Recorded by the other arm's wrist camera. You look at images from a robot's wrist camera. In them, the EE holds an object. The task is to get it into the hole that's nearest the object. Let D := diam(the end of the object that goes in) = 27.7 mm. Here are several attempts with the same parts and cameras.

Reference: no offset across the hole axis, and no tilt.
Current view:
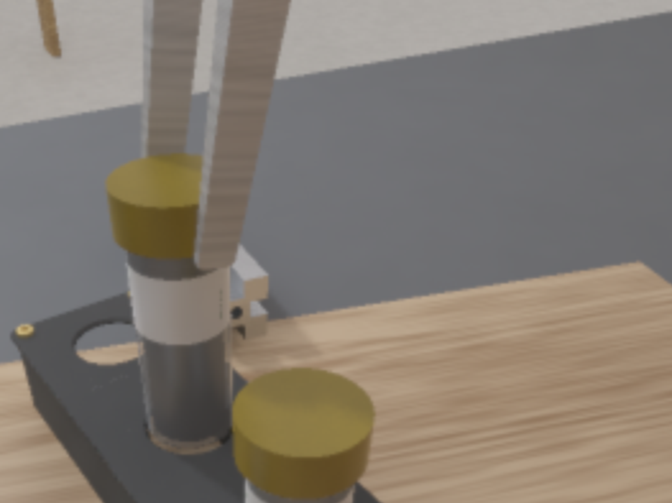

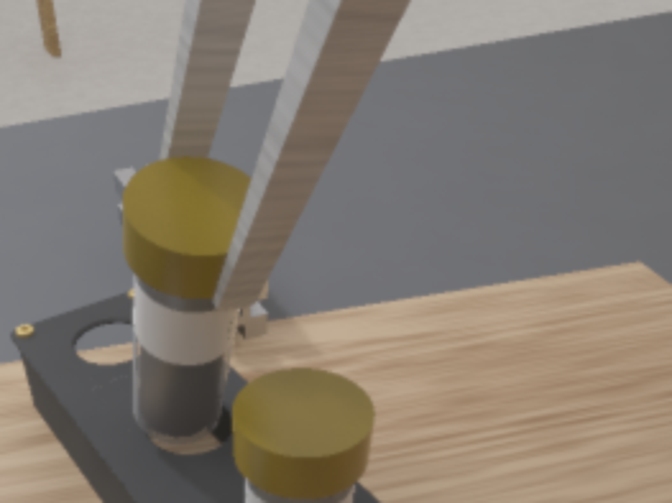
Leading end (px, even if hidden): (176, 409)
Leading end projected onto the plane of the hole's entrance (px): (178, 426)
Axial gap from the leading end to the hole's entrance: 0.0071 m

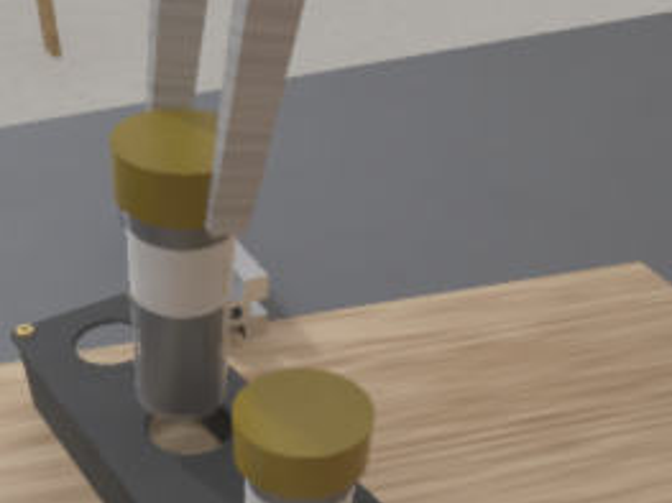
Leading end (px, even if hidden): (181, 392)
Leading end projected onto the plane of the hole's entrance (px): (183, 425)
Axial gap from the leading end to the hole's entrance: 0.0132 m

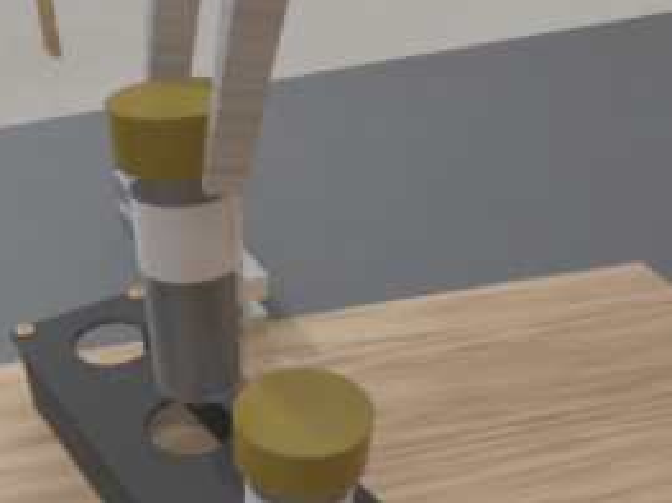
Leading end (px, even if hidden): (202, 379)
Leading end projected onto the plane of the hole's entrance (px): (205, 429)
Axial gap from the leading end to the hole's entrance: 0.0198 m

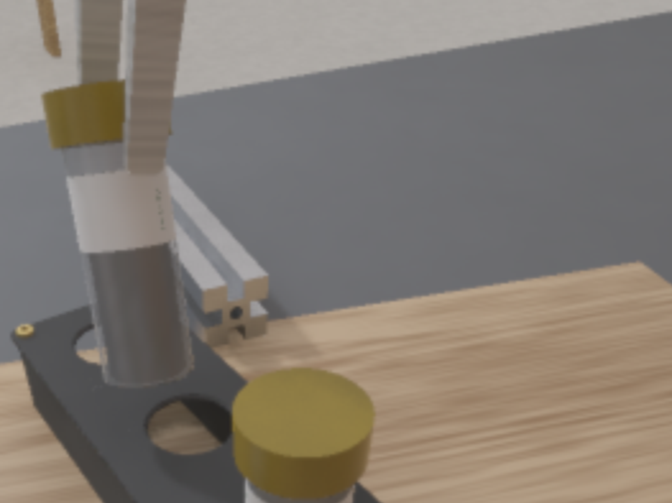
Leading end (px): (149, 376)
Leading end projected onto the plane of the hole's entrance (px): (155, 423)
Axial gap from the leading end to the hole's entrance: 0.0190 m
